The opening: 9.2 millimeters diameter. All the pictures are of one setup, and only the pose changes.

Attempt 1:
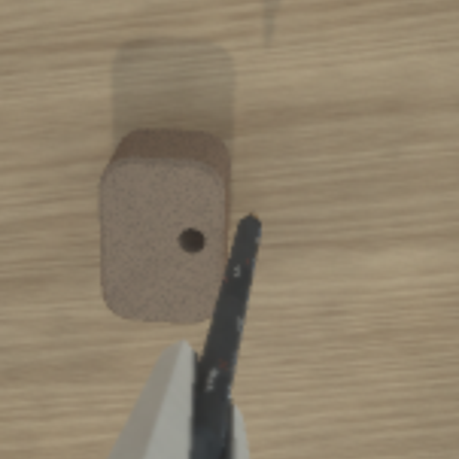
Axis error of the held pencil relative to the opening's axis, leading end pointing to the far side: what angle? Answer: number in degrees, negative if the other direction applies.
6

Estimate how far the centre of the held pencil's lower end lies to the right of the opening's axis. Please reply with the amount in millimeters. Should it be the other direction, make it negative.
18.4

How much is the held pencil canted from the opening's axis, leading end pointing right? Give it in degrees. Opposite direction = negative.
3

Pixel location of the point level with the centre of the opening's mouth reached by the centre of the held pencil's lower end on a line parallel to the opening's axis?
[254, 202]

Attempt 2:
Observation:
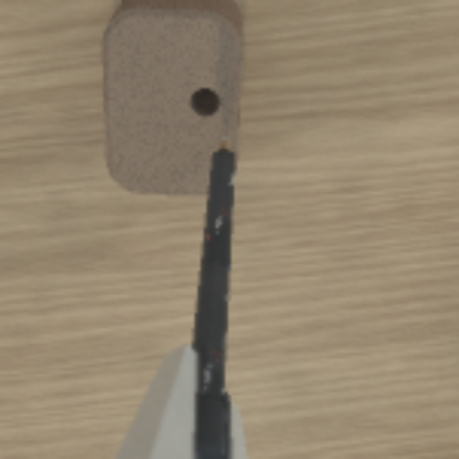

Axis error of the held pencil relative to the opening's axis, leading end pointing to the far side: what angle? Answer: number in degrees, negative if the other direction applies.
-2

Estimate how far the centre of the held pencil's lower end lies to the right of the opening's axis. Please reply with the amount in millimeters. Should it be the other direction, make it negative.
7.6

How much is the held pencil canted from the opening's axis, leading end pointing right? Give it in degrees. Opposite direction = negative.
0

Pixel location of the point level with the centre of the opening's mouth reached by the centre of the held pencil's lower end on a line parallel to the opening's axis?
[225, 136]

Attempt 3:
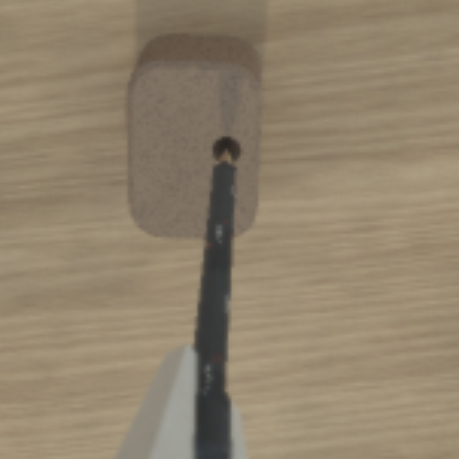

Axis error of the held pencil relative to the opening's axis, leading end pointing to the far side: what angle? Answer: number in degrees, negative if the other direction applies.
0

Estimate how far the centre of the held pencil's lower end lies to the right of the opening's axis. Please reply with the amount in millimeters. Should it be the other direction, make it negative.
0.0

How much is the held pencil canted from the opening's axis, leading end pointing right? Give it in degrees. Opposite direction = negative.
0

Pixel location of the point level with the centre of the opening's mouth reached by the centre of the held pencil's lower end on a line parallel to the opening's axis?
[226, 150]

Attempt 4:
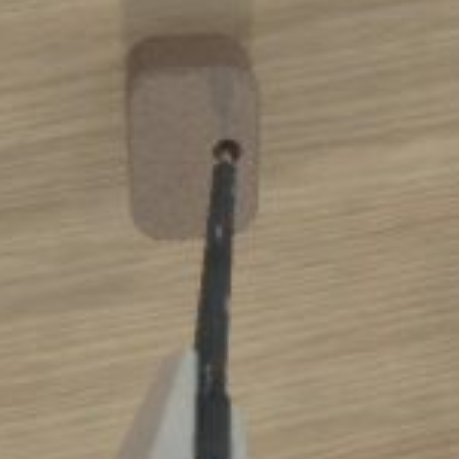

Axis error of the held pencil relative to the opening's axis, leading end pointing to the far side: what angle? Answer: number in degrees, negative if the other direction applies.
5

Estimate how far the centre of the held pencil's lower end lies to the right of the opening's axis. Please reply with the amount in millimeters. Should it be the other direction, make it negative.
-0.2

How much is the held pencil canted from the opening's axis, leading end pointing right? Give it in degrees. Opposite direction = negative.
6

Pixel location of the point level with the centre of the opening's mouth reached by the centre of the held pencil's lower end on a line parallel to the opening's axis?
[225, 148]
